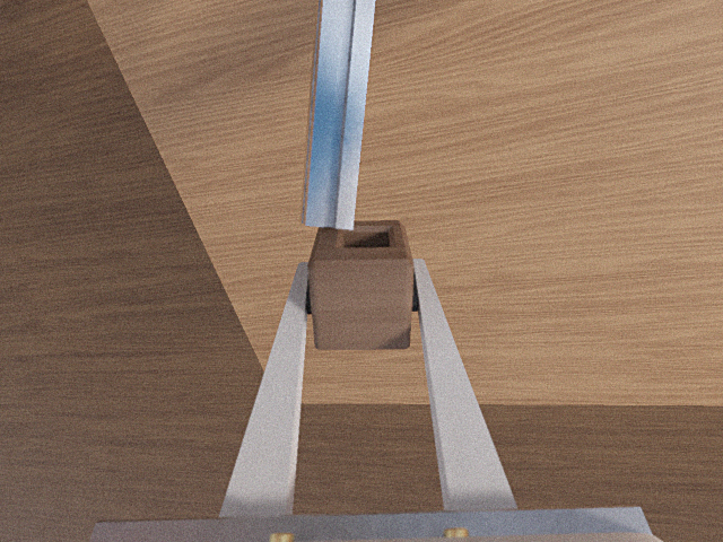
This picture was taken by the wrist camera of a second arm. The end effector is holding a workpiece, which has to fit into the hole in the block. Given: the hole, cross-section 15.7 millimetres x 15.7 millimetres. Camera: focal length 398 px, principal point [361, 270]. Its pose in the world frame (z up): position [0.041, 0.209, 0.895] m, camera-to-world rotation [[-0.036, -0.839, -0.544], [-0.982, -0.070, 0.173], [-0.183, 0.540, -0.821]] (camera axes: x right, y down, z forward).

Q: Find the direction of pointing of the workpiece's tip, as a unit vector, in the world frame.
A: [-0.91, 0.06, 0.42]

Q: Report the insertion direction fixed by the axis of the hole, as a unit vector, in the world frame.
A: [-0.99, 0.00, 0.10]

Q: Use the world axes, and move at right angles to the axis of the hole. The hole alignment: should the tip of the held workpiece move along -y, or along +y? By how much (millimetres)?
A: -y, 13 mm

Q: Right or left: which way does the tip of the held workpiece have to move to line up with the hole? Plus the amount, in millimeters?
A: right, 13 mm

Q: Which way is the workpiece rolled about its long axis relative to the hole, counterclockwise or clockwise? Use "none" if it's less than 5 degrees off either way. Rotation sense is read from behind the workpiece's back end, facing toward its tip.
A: counterclockwise

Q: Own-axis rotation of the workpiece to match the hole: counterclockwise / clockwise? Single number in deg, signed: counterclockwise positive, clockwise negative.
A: -15

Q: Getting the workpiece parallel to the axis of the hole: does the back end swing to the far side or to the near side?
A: near side

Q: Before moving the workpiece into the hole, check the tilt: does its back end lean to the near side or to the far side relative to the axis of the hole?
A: far side

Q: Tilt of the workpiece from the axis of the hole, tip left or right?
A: left

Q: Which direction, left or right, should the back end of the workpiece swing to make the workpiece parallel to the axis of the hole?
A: left

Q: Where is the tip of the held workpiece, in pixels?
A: [325, 226]

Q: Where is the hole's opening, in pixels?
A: [365, 236]

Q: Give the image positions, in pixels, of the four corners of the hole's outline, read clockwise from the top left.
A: [343, 227], [388, 227], [390, 245], [340, 245]

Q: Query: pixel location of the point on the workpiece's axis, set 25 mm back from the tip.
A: [332, 147]

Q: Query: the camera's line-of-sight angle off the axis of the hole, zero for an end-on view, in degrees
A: 68 degrees

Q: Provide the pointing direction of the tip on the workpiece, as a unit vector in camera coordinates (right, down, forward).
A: [-0.10, 0.98, 0.16]

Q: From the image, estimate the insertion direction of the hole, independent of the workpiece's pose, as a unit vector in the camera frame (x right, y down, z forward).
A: [0.02, 0.89, 0.46]

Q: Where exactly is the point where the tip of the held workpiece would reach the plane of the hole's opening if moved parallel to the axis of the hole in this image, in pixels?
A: [325, 236]
